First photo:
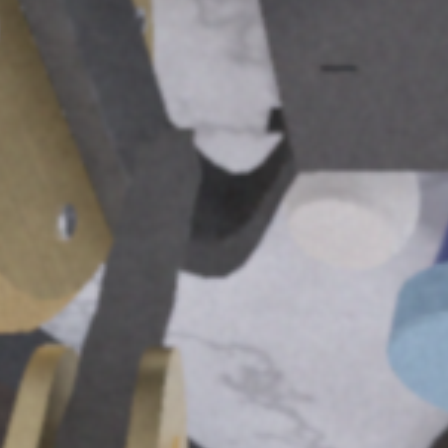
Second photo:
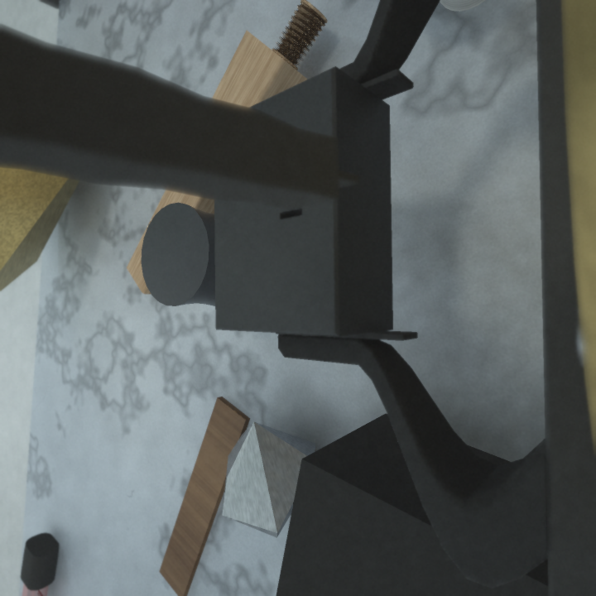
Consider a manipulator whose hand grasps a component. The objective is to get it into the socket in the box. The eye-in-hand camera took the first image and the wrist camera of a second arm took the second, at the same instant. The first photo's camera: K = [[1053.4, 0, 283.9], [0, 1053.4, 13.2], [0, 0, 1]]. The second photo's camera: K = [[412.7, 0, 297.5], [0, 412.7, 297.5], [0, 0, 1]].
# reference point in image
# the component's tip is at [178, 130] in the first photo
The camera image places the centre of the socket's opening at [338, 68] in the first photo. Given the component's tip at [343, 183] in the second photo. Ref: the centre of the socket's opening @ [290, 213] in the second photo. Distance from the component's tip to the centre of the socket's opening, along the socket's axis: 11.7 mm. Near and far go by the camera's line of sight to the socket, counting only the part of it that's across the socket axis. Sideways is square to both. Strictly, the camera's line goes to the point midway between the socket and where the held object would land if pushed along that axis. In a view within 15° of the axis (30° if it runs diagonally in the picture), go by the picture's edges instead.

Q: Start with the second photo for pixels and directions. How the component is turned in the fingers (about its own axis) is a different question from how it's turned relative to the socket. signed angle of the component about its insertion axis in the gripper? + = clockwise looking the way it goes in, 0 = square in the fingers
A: -5°
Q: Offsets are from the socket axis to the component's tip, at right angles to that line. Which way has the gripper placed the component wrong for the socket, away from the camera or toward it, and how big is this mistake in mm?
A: Toward the camera, 17.1 mm.
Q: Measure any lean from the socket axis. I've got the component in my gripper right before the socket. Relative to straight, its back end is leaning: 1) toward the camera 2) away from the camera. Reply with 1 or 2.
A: 2
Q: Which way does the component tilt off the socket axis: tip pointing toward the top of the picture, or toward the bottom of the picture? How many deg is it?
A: 4° up
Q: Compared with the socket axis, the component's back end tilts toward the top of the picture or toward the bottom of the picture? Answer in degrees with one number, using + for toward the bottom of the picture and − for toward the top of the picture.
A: 4
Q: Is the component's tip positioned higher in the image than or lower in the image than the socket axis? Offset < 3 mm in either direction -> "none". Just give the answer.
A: Higher
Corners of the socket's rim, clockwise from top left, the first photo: [320, 65], [355, 64], [356, 71], [321, 71]
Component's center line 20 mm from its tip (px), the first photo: [145, 262]
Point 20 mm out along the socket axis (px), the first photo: [321, 192]
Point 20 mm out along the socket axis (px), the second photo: [175, 186]
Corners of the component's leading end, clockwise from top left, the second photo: [327, 183], [360, 175], [360, 183], [328, 190]
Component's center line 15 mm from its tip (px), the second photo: [222, 155]
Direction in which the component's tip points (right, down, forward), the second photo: [0.70, -0.06, 0.72]
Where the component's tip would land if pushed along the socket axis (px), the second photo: [397, 203]
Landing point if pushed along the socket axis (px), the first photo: [197, 63]
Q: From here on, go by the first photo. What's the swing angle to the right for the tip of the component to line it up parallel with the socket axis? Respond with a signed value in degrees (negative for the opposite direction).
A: 2
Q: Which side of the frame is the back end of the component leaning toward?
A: Right
